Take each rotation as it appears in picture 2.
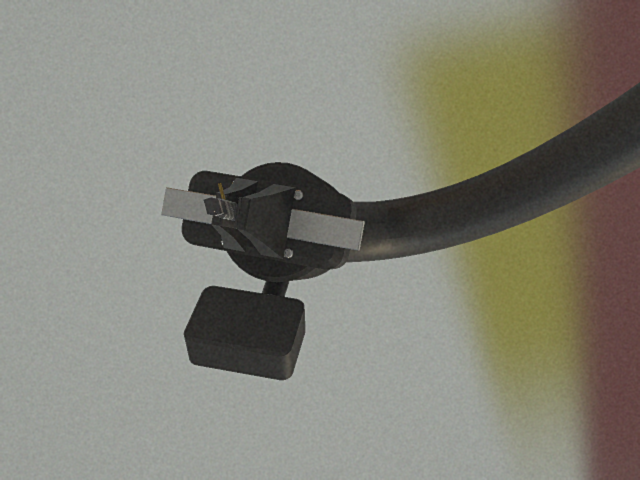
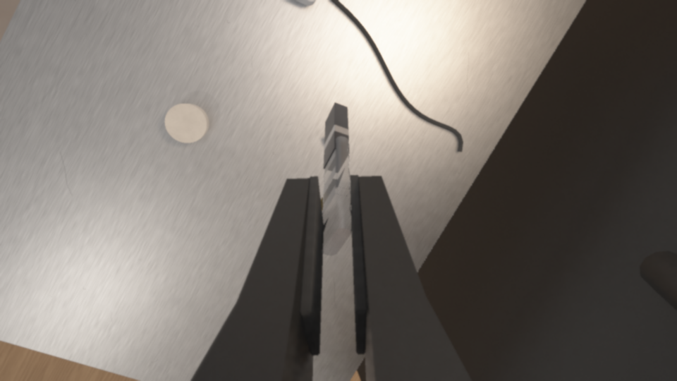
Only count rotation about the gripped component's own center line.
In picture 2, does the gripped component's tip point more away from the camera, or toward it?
away
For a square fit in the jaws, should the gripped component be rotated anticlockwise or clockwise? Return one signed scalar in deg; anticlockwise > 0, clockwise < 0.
+26
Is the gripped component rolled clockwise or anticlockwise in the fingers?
clockwise
